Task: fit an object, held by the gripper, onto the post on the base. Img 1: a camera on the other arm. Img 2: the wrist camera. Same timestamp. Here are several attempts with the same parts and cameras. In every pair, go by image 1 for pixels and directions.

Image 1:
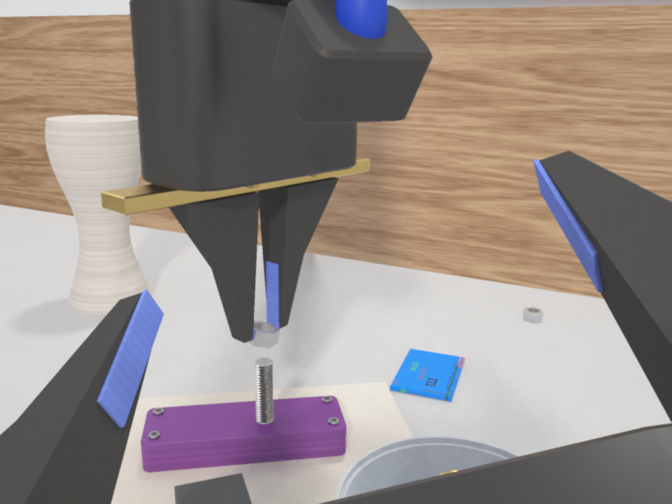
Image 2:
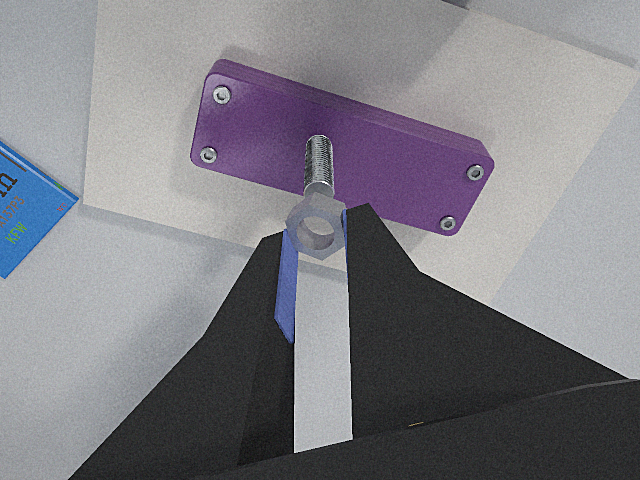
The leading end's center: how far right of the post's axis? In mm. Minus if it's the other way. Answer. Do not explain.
-1.1
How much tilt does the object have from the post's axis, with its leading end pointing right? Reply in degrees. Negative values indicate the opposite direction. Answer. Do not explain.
-12
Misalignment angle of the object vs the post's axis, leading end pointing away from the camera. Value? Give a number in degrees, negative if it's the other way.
-2
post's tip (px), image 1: (263, 361)
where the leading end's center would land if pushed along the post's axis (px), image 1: (261, 360)
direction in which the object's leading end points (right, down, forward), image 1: [-0.22, 0.95, 0.23]
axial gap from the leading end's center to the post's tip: 9.1 mm

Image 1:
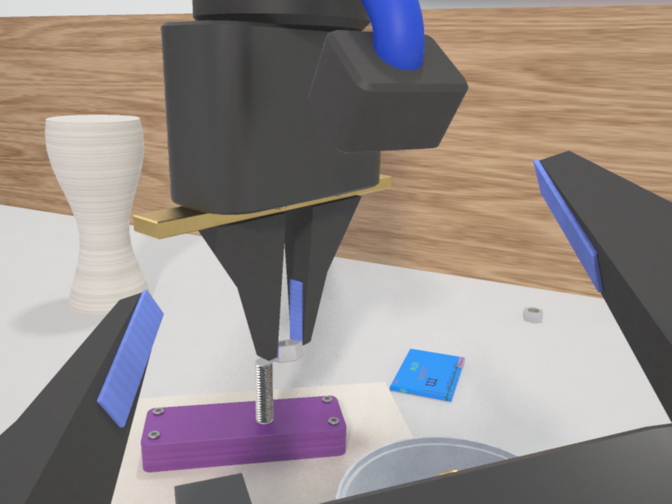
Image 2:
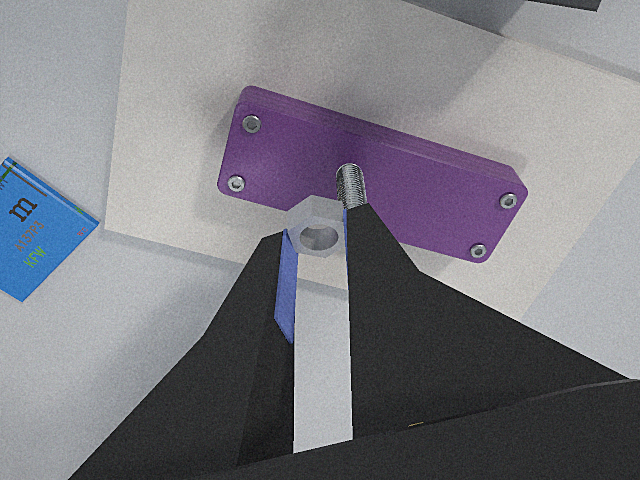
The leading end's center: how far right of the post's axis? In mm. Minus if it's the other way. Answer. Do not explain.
10.2
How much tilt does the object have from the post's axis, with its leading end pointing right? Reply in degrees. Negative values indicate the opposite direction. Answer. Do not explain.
7
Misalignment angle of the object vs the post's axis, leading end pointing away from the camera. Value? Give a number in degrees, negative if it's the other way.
-12
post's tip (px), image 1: (263, 361)
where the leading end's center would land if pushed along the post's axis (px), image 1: (287, 362)
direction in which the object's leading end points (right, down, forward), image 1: [0.12, 0.99, 0.10]
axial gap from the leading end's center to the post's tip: 1.8 mm

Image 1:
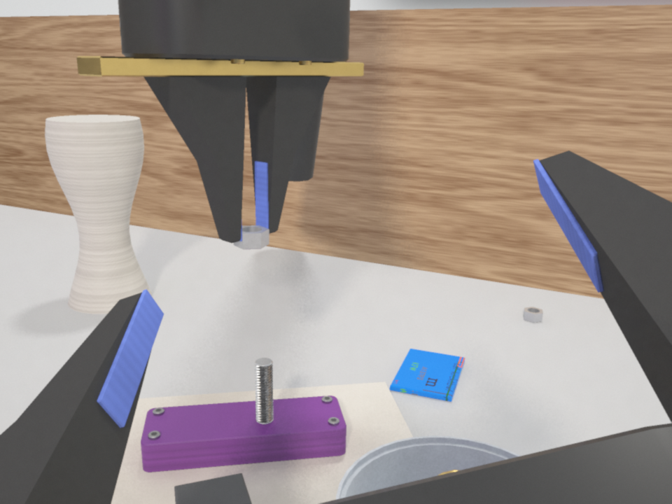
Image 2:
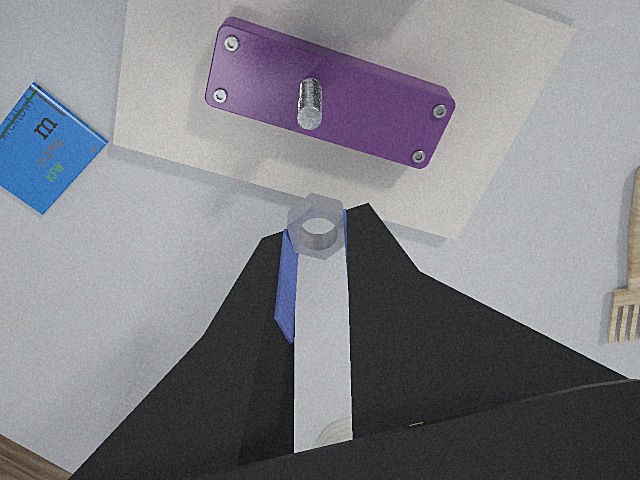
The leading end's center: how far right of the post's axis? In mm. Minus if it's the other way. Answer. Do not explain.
-4.4
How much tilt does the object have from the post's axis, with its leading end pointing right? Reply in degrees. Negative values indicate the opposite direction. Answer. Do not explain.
0
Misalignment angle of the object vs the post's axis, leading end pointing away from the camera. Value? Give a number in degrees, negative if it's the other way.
0
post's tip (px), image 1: (263, 361)
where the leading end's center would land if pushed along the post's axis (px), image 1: (253, 358)
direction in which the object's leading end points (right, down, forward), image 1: [-0.02, 0.96, 0.29]
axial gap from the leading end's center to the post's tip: 52.3 mm

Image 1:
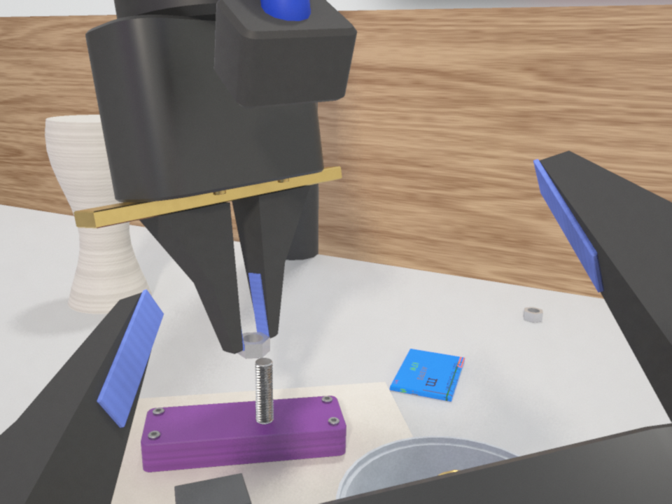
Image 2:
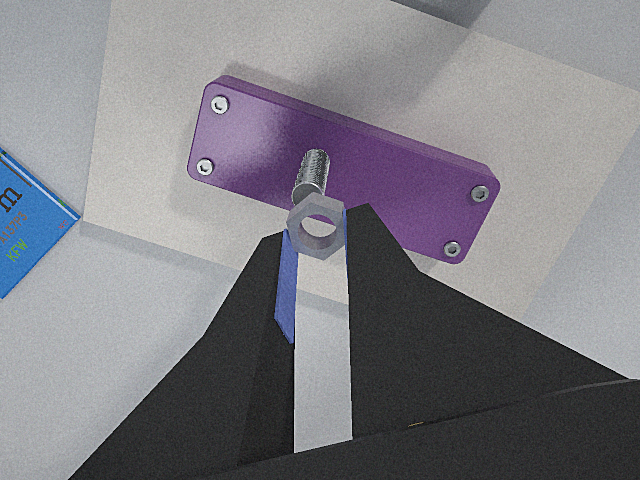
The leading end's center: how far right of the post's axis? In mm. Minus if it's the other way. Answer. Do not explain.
-4.5
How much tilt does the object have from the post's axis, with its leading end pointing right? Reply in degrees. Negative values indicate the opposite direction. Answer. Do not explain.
0
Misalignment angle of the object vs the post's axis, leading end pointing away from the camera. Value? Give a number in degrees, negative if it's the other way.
-1
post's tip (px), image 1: (263, 361)
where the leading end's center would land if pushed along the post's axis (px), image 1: (253, 358)
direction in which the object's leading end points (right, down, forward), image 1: [-0.02, 0.96, 0.28]
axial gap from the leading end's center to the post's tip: 3.1 mm
